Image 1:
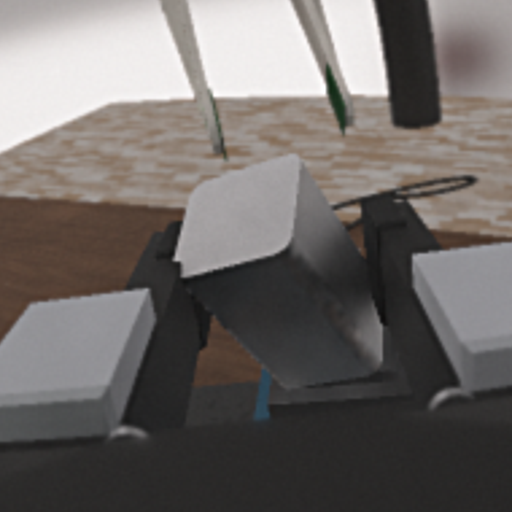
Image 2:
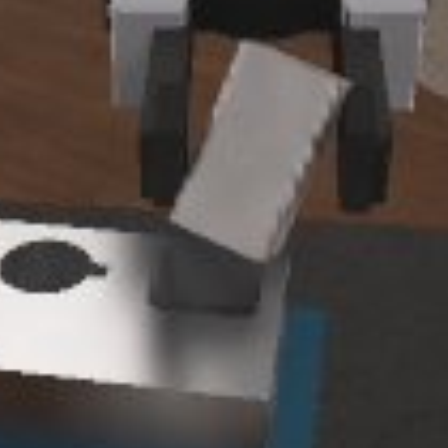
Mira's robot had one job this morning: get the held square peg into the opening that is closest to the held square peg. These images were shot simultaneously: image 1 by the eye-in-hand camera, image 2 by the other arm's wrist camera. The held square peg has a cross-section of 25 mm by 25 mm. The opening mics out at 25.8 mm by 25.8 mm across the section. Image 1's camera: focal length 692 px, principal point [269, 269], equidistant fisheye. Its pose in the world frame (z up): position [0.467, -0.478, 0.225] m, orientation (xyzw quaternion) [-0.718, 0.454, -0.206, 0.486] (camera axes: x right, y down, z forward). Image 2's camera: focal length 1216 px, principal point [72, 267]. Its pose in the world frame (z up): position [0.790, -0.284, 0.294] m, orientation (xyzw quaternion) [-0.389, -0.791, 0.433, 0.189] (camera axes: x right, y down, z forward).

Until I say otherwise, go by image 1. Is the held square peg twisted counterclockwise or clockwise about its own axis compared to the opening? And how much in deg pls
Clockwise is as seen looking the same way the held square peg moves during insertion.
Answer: Clockwise, 9°

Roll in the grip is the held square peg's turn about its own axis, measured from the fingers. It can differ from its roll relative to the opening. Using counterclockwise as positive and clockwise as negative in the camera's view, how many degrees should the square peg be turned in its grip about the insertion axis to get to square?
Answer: +11°

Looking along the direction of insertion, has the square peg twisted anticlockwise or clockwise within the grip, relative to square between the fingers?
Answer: clockwise

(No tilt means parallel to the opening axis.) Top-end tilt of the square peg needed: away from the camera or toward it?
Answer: The top end needs tilting 21° away from the camera.

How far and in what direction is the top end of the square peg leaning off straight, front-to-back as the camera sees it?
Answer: 21° toward the camera

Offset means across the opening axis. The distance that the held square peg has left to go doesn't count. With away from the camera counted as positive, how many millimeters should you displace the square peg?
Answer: 6.0 mm

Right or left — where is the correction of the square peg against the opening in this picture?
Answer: Right

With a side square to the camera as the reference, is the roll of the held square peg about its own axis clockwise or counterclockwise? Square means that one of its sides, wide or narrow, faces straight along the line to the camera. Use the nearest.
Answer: Clockwise
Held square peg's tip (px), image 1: [331, 334]
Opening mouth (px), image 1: [348, 352]
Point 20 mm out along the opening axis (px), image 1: [341, 279]
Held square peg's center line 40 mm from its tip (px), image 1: [243, 223]
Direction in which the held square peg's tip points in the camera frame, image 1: [0.47, 0.59, 0.66]
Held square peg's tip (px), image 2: [225, 234]
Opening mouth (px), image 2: [206, 281]
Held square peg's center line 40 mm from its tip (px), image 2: [294, 73]
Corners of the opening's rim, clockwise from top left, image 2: [162, 247], [267, 257], [256, 319], [143, 307]
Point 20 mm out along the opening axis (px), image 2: [209, 208]
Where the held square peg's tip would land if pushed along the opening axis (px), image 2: [224, 268]
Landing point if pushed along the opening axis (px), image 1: [335, 368]

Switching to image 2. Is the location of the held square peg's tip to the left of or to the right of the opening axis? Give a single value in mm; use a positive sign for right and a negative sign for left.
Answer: 4.0
